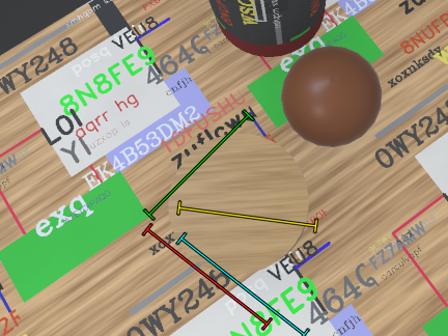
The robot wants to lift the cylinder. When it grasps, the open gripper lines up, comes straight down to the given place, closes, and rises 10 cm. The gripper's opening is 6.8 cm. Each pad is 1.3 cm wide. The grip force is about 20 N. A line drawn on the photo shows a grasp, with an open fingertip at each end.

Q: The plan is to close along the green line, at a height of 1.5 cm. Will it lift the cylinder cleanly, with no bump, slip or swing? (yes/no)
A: no
